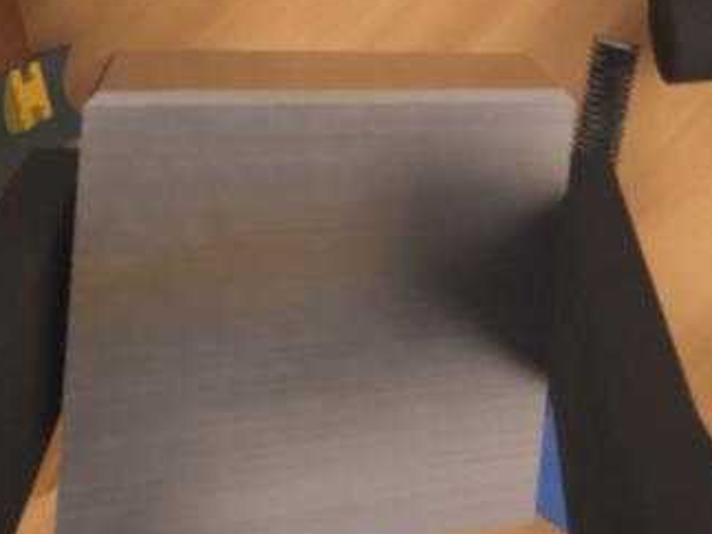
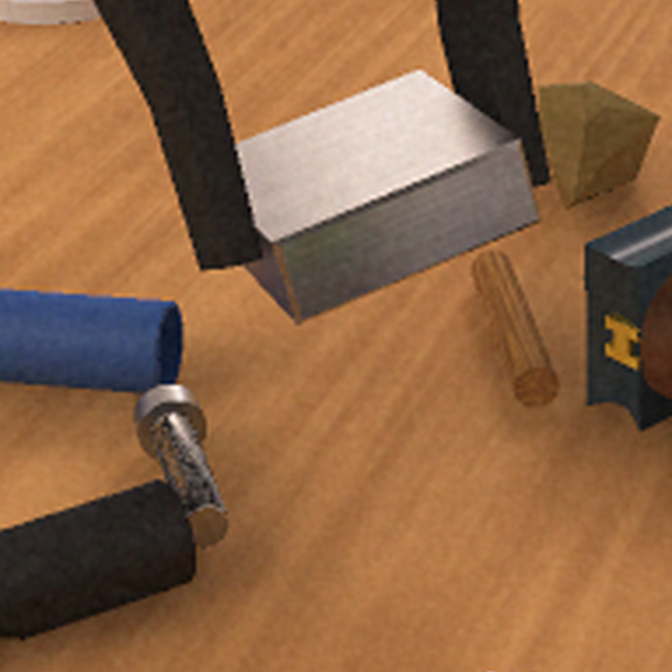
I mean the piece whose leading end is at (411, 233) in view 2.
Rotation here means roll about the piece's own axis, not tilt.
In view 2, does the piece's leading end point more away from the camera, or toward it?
toward
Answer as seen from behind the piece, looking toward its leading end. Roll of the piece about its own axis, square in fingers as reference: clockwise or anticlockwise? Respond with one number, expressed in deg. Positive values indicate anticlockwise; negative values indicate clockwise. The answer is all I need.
-9
